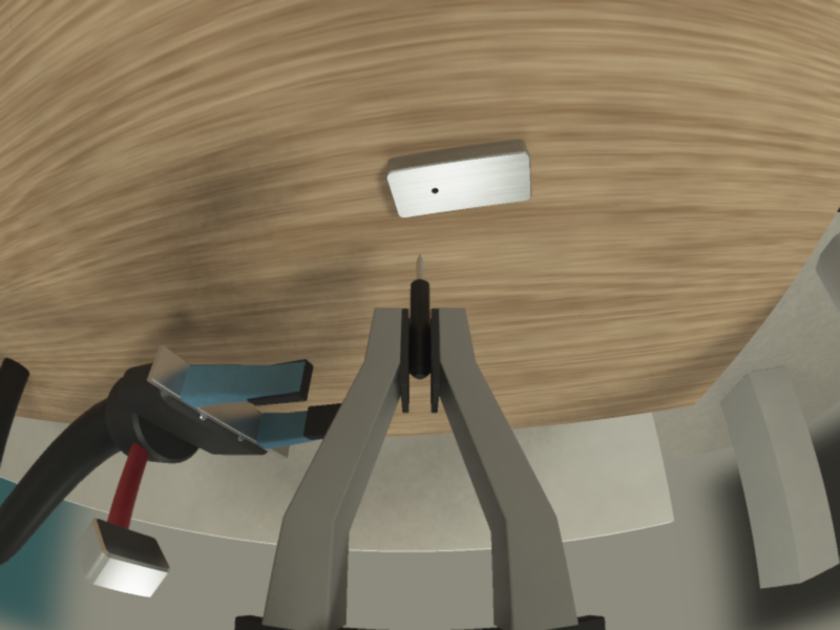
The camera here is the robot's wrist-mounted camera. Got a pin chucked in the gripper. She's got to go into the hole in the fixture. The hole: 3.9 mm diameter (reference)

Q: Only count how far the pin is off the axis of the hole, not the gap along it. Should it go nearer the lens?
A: No
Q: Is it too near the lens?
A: Yes
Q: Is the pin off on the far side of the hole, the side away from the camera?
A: No
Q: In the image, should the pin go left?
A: No
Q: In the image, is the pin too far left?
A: Yes
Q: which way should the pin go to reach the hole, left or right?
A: right
